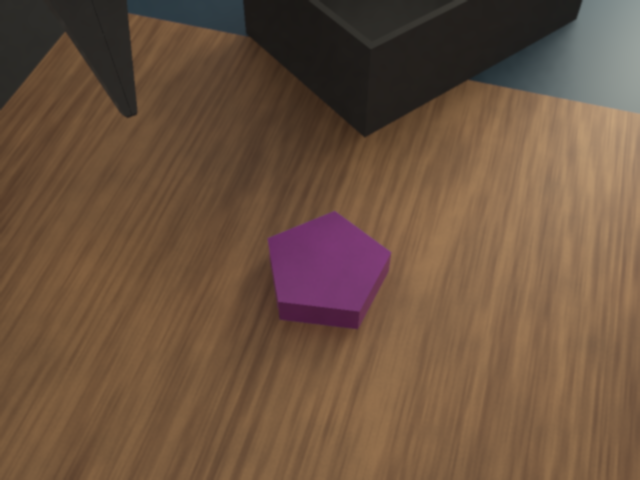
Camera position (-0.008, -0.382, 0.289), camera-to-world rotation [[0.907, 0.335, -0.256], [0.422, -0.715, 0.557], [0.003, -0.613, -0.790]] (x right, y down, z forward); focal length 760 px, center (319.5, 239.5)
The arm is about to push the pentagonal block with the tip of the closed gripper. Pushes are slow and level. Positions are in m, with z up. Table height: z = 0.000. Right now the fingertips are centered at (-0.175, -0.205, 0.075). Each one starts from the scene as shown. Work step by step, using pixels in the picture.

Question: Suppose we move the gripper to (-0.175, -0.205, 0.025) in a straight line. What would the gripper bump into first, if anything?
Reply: Path of the gripper's tip: (129, 115) to (150, 196)
Height above the table: 0.075 m to 0.025 m
Nothing is in the way.
Answer: Nothing

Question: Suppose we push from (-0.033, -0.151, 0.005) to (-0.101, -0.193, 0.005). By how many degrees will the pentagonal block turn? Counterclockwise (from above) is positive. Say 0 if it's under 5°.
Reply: Center of mass: (326, 270)
Path: (475, 241) to (307, 256)
Looking along the push, its line passes 0.011 m right of the center of mass.
Pushing on the right turns it counterclockwise.
Answer: 21

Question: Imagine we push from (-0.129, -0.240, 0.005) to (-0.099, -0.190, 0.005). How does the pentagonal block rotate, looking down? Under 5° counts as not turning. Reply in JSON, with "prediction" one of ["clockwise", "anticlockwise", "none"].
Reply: Center of mass: (326, 270)
Path: (205, 313) to (313, 253)
Looking along the push, its line passes 0.013 m left of the center of mass.
Pushing on the left turns it clockwise.
Answer: {"prediction": "clockwise"}

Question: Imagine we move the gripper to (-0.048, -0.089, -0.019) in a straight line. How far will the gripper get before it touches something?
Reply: Path of the gripper's tip: (129, 115) to (477, 178)
Height above the table: 0.075 m to -0.019 m
After 0.118 m, a finger hits the tray at (352, 34).
Answer: About 0.118 m

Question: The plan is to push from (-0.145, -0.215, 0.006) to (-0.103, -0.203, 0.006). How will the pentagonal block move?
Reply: Center of mass: (326, 270)
Path: (202, 256) to (295, 269)
Looking along the push, its line passes 0.001 m right of the center of mass.
That leaves almost no lever to turn it.
Answer: It slides along with almost no turn.

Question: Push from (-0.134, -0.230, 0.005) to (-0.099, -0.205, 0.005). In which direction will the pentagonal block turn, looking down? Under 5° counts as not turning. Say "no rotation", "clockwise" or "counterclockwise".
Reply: Center of mass: (326, 270)
Path: (205, 291) to (301, 277)
The line of the push goes through the center of mass.
That leaves almost no lever to turn it.
Answer: no rotation
